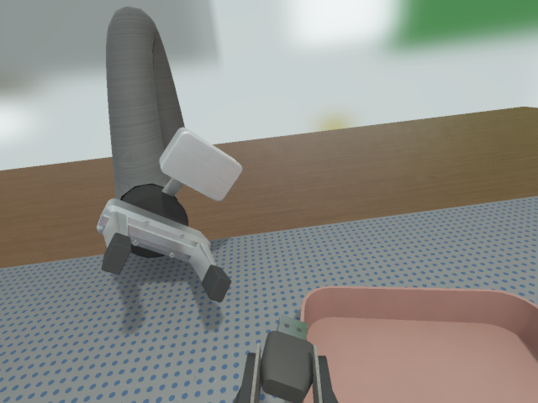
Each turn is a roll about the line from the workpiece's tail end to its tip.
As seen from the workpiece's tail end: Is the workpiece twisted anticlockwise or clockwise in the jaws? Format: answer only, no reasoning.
Clockwise
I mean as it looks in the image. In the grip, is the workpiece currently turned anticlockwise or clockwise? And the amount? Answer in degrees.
Clockwise, 15.3 degrees
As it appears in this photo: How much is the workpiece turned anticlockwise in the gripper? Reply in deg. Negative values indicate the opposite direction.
-15.3
